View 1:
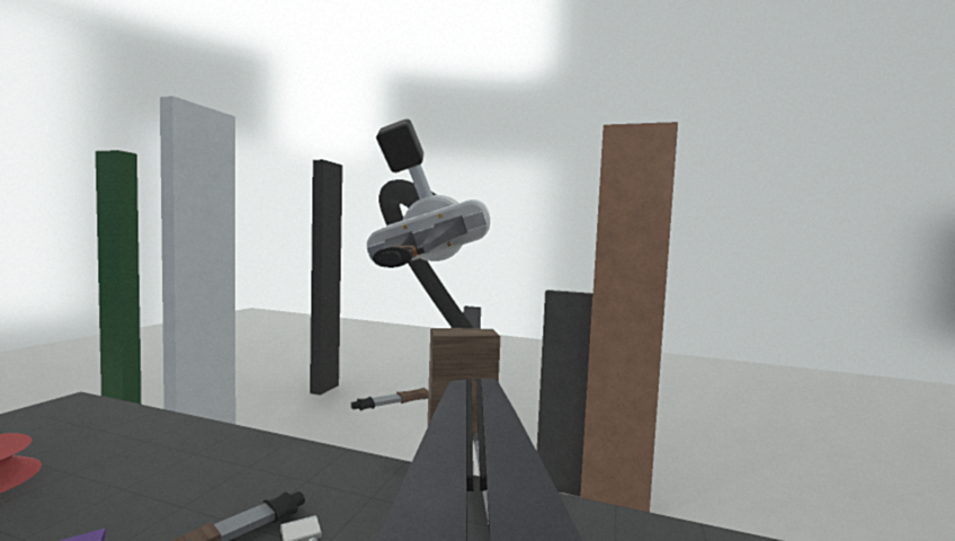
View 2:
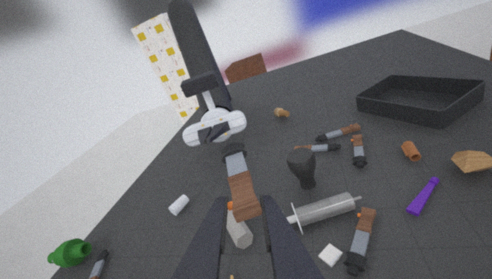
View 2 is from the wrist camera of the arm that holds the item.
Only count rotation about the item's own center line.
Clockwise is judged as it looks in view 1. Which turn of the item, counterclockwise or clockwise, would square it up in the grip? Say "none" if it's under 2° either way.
Counterclockwise

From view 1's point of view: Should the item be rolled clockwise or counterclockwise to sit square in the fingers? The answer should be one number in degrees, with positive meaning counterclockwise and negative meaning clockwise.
16

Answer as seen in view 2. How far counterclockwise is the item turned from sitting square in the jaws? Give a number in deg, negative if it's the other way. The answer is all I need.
16
